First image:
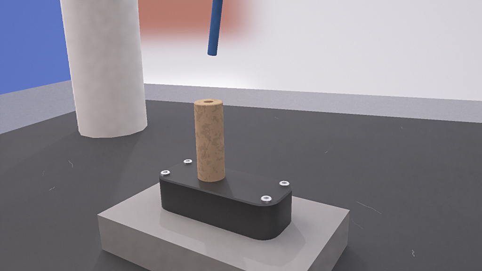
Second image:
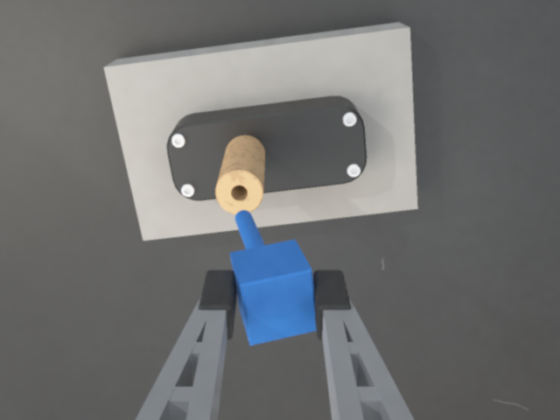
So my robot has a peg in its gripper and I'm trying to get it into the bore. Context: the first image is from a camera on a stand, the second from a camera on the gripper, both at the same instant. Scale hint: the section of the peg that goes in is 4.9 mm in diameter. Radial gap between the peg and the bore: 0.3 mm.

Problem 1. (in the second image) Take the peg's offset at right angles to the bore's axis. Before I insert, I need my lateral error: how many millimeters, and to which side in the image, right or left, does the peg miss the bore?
2.2 mm, right
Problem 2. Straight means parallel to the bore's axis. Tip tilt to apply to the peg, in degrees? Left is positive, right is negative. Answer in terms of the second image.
-11°
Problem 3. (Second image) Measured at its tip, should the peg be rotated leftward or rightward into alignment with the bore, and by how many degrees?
Rightward, 11°
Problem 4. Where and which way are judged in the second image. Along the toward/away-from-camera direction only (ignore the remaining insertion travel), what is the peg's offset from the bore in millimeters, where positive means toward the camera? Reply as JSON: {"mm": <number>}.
{"mm": 1.9}
